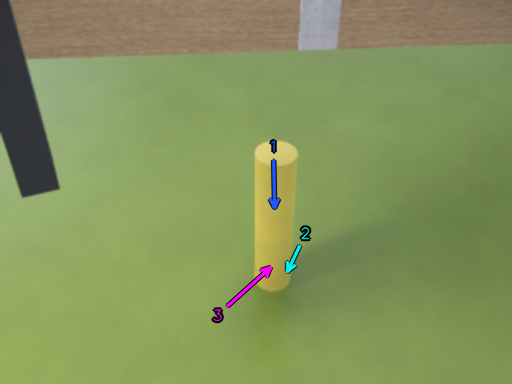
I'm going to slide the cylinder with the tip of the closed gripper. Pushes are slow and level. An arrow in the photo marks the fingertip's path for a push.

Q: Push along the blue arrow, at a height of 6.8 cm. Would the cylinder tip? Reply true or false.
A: true

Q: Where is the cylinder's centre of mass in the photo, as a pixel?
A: (274, 221)
